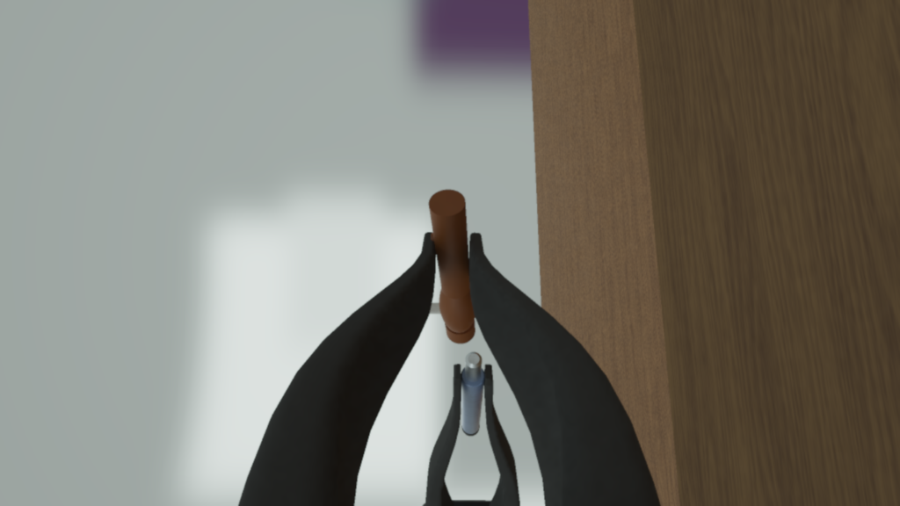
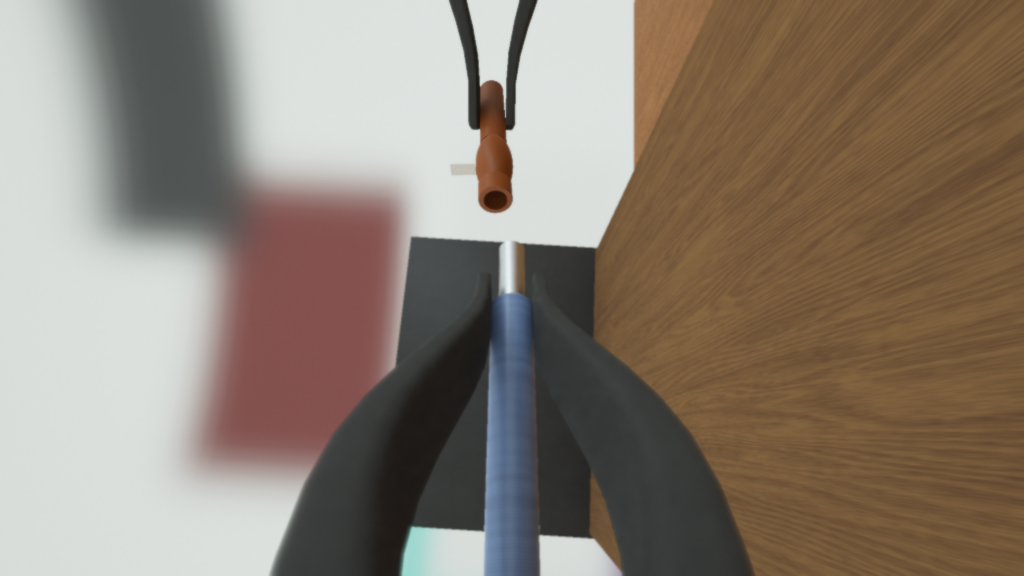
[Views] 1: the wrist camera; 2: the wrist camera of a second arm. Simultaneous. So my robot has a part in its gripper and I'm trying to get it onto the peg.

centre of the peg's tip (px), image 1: (473, 358)
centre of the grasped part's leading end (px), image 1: (460, 331)
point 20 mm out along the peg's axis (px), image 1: (474, 341)
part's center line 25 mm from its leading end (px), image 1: (457, 298)
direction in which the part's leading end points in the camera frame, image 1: [0.07, 0.61, 0.79]
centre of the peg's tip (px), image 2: (512, 246)
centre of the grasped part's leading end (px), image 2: (495, 200)
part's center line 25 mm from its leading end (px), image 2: (493, 157)
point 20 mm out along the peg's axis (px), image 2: (512, 201)
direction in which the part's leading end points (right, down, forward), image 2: [0.04, 0.74, -0.67]
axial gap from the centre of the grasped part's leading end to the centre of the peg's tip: 23.5 mm
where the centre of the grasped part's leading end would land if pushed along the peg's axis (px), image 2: (494, 252)
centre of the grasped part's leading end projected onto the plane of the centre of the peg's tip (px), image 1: (461, 352)

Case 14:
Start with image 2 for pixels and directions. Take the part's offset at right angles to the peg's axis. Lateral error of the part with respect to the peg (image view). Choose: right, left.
Left

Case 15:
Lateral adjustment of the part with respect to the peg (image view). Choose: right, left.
Right

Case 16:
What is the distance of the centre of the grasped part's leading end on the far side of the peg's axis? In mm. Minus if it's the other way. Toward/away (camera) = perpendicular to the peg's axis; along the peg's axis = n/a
3.1

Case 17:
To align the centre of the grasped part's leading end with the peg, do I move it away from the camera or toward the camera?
toward

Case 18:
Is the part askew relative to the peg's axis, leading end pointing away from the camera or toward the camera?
toward

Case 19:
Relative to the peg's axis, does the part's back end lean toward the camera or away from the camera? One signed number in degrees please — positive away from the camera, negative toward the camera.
5

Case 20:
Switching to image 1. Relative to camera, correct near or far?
Near

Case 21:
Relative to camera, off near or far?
Far

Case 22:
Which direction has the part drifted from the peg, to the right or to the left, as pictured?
It has drifted to the left.

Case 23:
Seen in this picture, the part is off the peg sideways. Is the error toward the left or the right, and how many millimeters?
Toward the left, 5.6 mm
